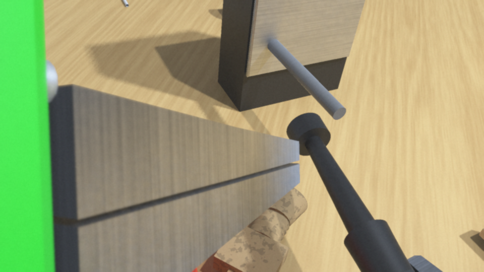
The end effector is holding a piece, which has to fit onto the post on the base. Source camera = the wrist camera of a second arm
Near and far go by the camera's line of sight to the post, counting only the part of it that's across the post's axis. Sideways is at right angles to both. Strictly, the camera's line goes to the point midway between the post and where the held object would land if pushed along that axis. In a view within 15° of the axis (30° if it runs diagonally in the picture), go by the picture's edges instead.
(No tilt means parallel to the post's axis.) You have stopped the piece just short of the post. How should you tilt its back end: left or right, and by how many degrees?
Right, 8°
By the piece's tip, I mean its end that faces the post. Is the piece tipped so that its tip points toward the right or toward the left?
Its tip points toward the right.
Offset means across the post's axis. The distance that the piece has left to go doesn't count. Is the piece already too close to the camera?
Yes
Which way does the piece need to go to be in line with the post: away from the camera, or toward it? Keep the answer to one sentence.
It needs to go away from the camera.
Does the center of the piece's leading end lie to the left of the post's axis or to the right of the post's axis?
left
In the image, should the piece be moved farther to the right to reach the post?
Yes
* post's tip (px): (339, 113)
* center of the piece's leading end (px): (303, 126)
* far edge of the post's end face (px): (342, 117)
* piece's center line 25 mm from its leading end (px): (328, 170)
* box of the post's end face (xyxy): [333, 107, 346, 119]
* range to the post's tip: 20.2 cm
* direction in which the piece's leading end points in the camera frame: [-0.29, -0.68, 0.68]
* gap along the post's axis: 3.1 mm
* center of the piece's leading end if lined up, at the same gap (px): (343, 117)
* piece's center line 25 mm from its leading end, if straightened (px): (338, 166)
